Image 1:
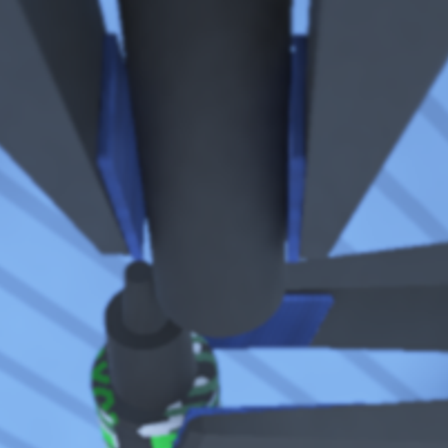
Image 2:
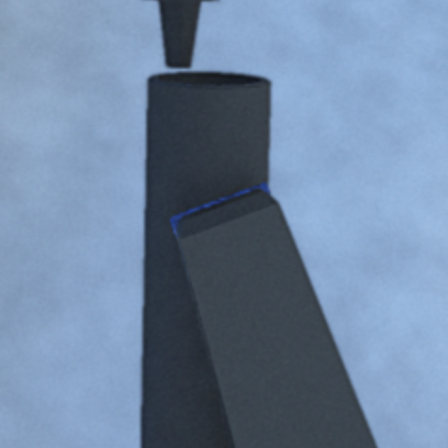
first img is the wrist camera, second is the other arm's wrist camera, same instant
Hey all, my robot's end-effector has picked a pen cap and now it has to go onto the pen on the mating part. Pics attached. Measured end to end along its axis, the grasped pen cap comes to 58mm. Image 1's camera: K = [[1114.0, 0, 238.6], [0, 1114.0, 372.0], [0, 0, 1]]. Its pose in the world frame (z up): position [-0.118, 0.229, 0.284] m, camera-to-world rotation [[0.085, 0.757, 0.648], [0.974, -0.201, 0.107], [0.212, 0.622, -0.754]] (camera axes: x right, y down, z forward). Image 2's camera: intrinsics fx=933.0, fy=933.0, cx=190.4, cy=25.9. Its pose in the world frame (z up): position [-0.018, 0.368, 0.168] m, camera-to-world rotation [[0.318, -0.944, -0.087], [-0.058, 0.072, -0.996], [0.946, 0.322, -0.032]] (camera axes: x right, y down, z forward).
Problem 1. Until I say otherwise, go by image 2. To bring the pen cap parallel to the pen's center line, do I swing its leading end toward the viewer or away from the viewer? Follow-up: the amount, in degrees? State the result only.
0°
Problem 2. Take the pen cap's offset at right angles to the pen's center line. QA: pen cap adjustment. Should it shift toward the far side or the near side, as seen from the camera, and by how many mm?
Far side, 10 mm
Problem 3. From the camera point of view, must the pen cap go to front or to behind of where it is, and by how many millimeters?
To behind, 10 mm
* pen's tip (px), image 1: [138, 271]
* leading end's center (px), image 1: [220, 284]
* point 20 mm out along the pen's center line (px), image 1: [122, 164]
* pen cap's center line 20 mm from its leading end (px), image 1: [214, 178]
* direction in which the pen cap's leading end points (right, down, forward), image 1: [0.02, 0.54, 0.84]
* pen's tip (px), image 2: [178, 67]
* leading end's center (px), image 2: [209, 78]
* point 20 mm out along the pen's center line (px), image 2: [175, 203]
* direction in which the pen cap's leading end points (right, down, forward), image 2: [0.02, -1.00, -0.07]
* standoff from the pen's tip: 0 mm
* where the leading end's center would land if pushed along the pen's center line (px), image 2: [209, 77]
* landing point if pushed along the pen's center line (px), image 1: [220, 285]
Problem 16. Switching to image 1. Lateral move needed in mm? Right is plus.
-10 mm
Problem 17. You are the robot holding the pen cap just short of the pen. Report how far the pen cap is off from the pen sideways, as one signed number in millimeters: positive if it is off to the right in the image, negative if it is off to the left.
+10 mm
